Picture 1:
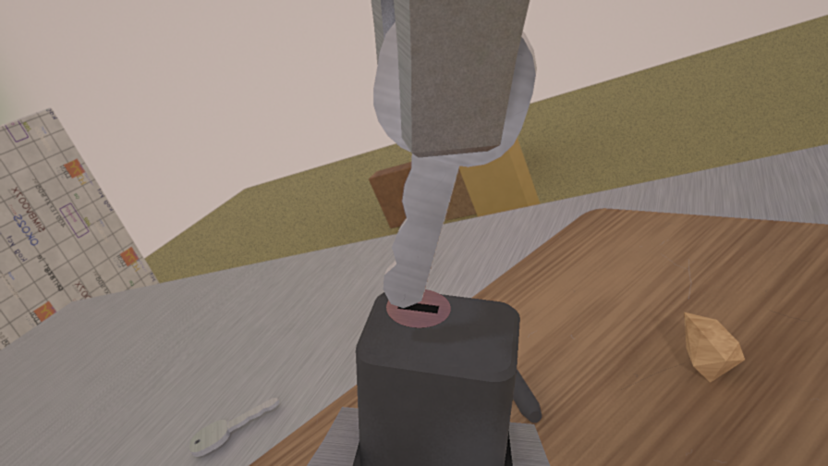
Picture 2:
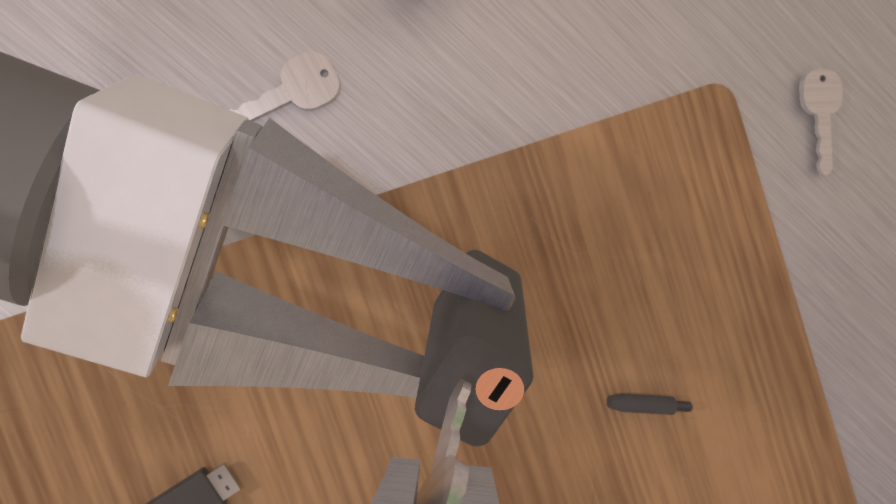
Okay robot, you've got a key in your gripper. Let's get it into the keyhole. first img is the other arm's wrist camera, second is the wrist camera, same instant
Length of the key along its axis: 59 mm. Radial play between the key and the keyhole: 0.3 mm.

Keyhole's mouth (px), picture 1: (418, 307)
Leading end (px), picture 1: (398, 302)
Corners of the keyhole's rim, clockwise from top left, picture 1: (400, 300), (439, 305), (437, 314), (397, 308)
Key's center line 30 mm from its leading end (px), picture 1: (431, 173)
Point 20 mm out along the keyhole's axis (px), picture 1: (420, 232)
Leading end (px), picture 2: (462, 383)
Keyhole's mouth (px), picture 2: (499, 389)
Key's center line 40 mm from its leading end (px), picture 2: (436, 492)
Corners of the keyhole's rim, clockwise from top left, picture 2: (503, 375), (512, 380), (496, 402), (487, 398)
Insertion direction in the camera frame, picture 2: [0.06, -0.34, 0.94]
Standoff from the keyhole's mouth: 11.1 mm
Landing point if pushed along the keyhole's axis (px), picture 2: (464, 364)
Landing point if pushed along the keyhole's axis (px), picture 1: (398, 344)
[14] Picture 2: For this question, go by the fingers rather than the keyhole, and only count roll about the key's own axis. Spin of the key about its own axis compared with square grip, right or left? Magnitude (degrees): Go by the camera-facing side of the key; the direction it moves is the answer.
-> Right, 26 degrees
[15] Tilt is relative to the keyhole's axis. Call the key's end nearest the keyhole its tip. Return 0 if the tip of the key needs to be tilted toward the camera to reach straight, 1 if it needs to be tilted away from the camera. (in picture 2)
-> 1
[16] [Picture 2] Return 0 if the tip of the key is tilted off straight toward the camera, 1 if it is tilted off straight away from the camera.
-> 0
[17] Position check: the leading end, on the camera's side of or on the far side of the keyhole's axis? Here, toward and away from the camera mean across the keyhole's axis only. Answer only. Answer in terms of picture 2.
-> Camera's side
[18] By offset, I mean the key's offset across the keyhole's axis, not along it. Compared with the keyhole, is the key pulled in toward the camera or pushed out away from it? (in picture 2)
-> Pulled in
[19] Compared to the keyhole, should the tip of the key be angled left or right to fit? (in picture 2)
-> Left.
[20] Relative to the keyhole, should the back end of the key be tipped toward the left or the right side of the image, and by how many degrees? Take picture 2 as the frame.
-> Toward the right side, 7 degrees
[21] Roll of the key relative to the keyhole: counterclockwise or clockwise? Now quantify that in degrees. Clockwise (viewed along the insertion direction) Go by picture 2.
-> Clockwise, 1 degree
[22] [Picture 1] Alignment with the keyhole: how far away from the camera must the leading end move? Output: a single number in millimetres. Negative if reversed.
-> +13.1
